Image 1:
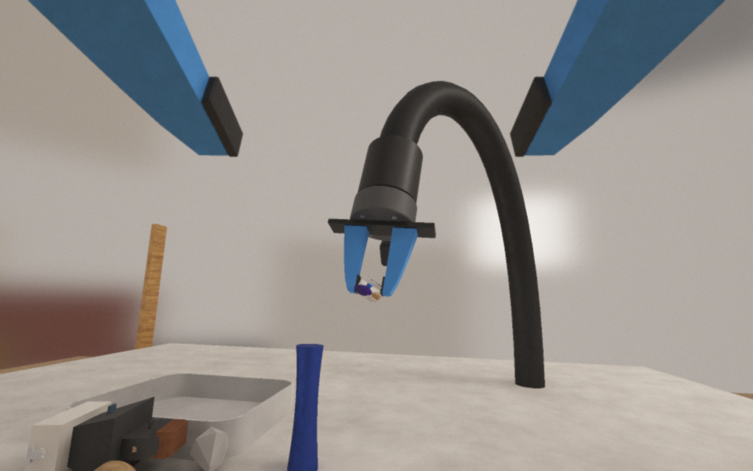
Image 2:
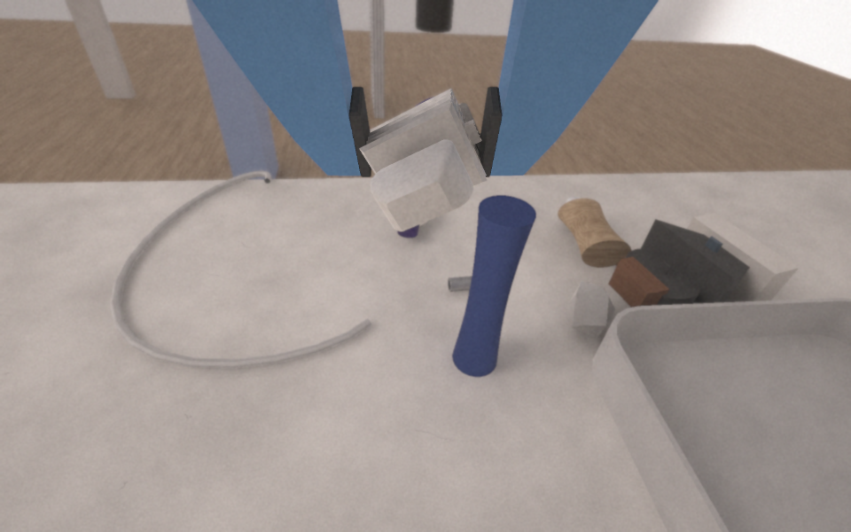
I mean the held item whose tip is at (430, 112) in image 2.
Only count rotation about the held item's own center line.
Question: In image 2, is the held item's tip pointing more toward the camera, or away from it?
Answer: Away

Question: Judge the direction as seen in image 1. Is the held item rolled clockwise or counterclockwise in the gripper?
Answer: Clockwise

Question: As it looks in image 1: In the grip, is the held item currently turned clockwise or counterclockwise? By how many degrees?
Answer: Clockwise, 27°

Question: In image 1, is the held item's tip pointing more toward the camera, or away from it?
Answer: Toward
